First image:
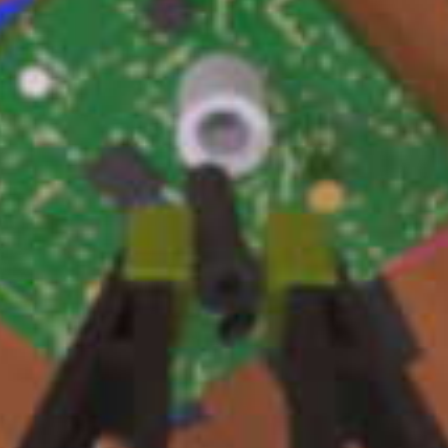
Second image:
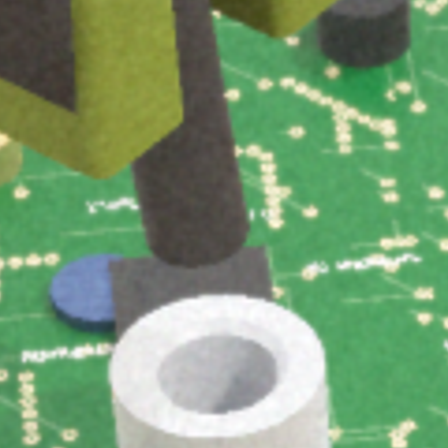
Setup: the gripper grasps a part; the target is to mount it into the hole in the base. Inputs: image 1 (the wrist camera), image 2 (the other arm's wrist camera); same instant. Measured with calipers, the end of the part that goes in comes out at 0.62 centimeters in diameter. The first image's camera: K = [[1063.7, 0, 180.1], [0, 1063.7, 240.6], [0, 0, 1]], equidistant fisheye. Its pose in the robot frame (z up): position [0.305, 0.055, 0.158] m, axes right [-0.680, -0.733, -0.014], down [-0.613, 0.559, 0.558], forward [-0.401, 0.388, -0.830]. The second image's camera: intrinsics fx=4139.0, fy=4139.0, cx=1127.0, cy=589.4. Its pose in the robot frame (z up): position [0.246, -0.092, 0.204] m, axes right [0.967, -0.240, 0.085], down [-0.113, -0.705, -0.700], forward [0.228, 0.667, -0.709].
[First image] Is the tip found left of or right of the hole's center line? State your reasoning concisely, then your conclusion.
Tip at (207, 181), hole at (224, 136)
Gap along the axis ≈ 7.8 mm
Pushed straight in, it lands at (206, 153)
Its miss has a component of 17.8 px left
Scale that way ≈ 7.28 px/mm
Offset = 17.8 / 7.28 = 2.4 mm
Answer: left
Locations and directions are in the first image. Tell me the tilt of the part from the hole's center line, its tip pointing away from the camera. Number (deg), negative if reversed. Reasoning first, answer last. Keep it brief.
If it were straight, the part would be seen about 31° from end-on
It's seen about 31° from end-on
Its tail end leans 31 - 31 = 0°
Answer: 0
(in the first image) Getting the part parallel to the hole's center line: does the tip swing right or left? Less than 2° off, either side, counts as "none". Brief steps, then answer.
Tip at (207, 181)
20 mm back along its center line: (225, 269)
If it were straight, that would be at (208, 270)
The difference has a component of 16.8 px right
At about 8.62 px/mm, that's 16.8 / 8.62 = 1.9 mm
Its tail end leans asin(1.9 / 20) = 5° that way, so its tip points left
Answer: right
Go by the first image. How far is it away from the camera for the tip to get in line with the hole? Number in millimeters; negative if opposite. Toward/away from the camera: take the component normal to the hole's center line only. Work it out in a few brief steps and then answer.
The first image: tip at (207, 181), hole at (224, 136)
The second image: tip at (197, 231), hole at (217, 365)
Let g be the gap along the axis, d the offset away from the first image's camera, and s the offset to the right in the first image
s ≈ -2.4 mm
In the first image it looks 5.9 mm out along the axis: 0.47 g + 0.88 d + 0.02 s = 5.9
In the second image it looks 8.1 mm out along the axis: 0.74 g + 0.42 d - 0.52 s = 8.1
Solving: g = 7.8 mm, d = 2.6 mm
Answer: -2.6
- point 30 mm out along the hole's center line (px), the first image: (229, 262)
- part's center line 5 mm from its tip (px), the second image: (185, 171)
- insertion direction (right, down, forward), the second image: [-0.09, 0.70, 0.71]
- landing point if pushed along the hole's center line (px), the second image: (206, 328)
